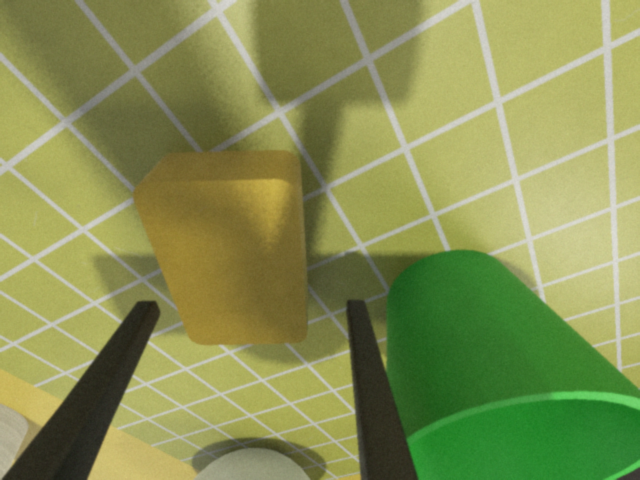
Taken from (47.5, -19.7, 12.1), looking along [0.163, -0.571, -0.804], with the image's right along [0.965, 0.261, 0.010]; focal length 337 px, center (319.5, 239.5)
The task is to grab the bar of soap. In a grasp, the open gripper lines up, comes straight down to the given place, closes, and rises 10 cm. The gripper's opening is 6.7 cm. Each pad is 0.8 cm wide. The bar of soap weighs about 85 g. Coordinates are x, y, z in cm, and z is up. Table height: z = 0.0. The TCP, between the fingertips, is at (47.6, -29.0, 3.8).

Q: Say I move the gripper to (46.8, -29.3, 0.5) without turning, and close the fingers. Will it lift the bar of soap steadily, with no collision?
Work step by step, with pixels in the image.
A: Open fingertips: (167, 250) and (321, 249)
Their height above the table: 0.5 cm
Way in: clear.
The fingers overlap it by 2.0 cm from their tips.
Width at the pads: 5.3 cm
Once gripped, the pads press on it head-on.
Weight: about 85 g
Center of mass: (239, 258), 0.2 cm horizontally from the middle of where it's gripped
The pads can hold that.
Answer: Yes.
